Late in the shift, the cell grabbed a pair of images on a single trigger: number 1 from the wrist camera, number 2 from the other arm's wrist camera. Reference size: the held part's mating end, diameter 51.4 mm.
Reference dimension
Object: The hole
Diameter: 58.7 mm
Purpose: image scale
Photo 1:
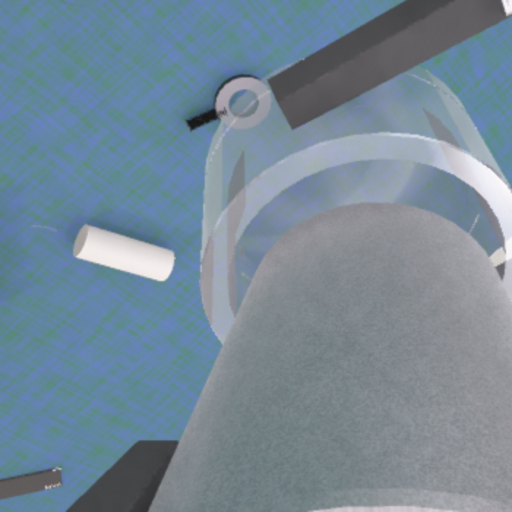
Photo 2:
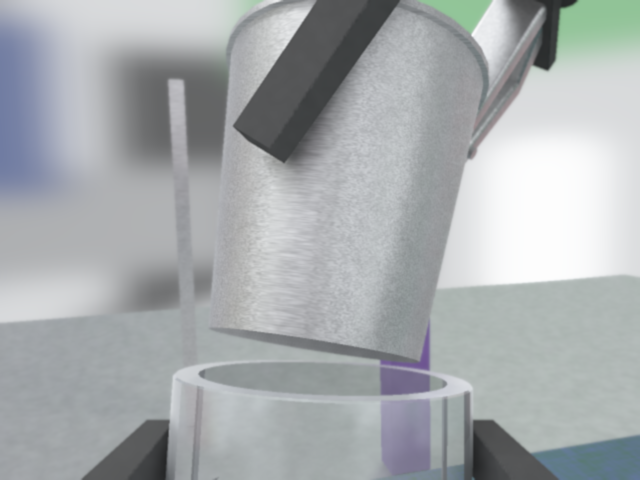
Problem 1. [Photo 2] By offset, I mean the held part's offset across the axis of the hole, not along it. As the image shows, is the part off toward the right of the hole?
No

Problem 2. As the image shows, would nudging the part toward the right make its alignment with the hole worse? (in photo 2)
No

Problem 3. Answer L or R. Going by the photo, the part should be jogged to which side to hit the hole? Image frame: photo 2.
R

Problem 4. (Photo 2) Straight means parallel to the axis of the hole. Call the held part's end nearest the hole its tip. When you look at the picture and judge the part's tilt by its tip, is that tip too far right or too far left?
The tip is too far left.

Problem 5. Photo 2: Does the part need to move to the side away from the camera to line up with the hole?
No

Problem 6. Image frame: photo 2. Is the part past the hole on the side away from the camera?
Yes

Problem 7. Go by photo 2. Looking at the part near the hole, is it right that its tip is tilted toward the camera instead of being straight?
Yes
